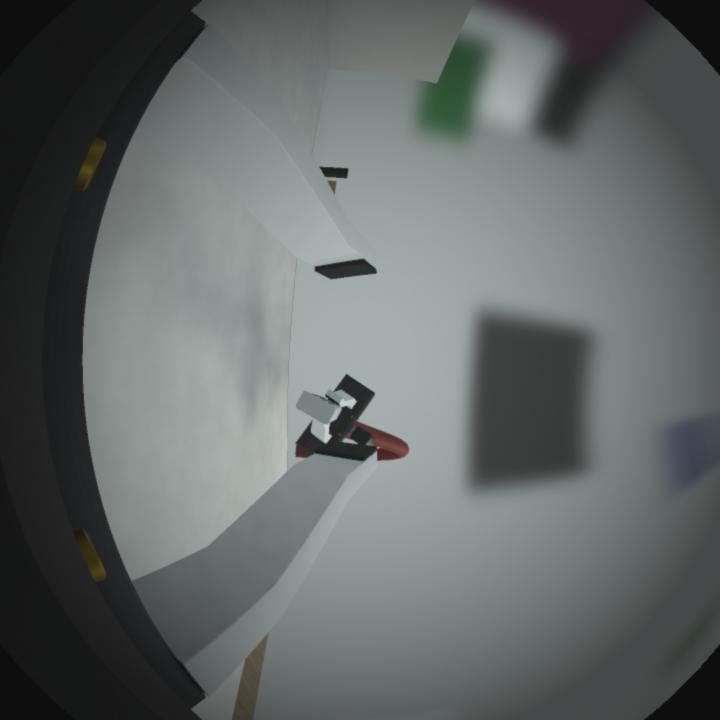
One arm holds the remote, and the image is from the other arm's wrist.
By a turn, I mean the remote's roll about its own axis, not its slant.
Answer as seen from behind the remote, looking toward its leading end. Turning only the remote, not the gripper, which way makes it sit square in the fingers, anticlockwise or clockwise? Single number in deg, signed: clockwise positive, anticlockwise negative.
-8
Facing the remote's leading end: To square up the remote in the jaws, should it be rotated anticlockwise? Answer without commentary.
No
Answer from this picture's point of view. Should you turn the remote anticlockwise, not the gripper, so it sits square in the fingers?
No
